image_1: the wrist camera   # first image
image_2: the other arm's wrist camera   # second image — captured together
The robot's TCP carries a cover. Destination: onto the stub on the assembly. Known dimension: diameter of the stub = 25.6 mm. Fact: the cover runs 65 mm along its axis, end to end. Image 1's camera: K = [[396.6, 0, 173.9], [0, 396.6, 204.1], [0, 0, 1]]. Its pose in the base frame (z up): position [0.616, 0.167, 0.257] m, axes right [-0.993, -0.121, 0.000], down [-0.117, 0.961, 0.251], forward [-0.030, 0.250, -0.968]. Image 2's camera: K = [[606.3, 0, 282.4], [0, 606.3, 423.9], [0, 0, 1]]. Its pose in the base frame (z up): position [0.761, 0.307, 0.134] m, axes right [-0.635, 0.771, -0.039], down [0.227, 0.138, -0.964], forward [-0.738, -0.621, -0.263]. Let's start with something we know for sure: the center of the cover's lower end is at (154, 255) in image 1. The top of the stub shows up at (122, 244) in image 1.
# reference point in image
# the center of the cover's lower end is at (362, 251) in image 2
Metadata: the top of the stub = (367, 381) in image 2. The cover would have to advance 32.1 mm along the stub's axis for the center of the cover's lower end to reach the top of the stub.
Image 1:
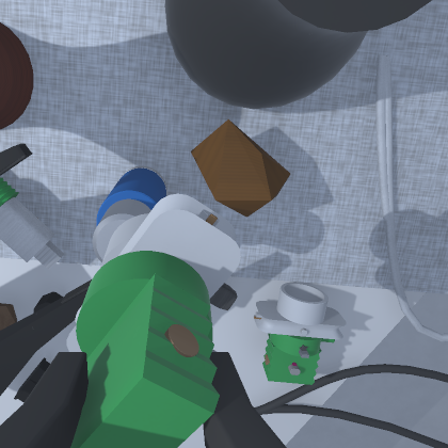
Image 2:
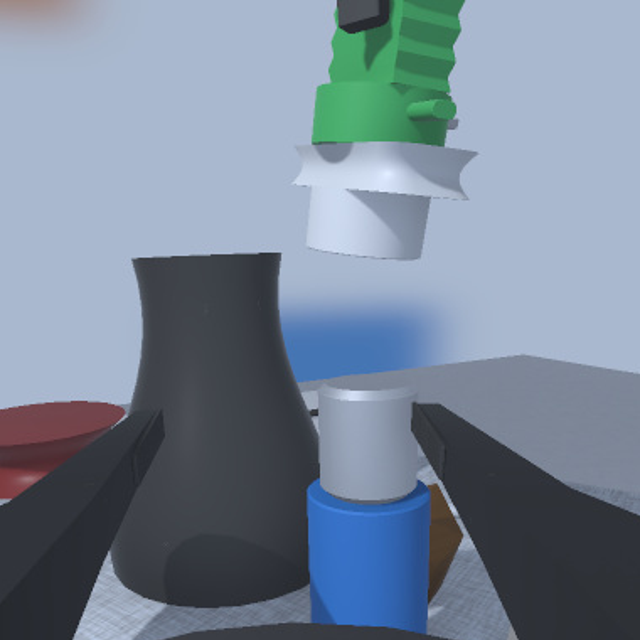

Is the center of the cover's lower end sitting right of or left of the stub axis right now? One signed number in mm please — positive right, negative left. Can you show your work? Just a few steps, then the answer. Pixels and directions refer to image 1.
Leading end at (154, 255), stub at (122, 244)
Gap along the axis ≈ 32.1 mm
Pushed straight on, it lands at (158, 225)
Its miss has a component of 30.1 px right
Scale that way ≈ 2.44 px/mm
Offset = 30.1 / 2.44 = 12.3 mm
So: 12.3
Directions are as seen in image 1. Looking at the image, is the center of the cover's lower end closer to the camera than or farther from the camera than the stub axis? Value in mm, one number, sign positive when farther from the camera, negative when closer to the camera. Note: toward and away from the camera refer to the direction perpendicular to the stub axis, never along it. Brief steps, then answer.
Image 1: leading end at (154, 255), stub at (122, 244)
Image 2: leading end at (362, 251), stub at (367, 381)
Let g be the gap along the axis, d the offset away from image 1's camera, and s the offset to the right in image 1
s ≈ 12.3 mm
In image 1 it looks -0.3 mm out along the axis: 0.37 g + 0.92 d - 0.09 s = -0.3
In image 2 it looks 34.8 mm out along the axis: 0.98 g - 0.13 d + 0.15 s = 34.8
Solving: g = 32.0 mm, d = -12.0 mm
So: -12.0
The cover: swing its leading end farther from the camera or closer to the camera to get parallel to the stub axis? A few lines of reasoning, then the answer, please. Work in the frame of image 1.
If it were straight, the cover would be seen about 22° from end-on
It's seen about 32° from end-on
Its back end leans 32 - 22 = 10° farther from the camera, so its leading end points closer to the camera
So: farther
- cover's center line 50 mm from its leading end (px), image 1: (139, 377)
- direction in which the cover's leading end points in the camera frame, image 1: [0.02, -0.41, 0.91]
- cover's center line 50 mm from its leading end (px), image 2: (391, 35)
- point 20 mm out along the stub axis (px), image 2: (367, 302)
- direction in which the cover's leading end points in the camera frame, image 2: [-0.09, 0.93, 0.36]
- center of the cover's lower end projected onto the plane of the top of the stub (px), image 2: (363, 370)
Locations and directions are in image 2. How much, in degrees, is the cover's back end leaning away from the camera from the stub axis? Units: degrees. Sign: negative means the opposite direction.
-5
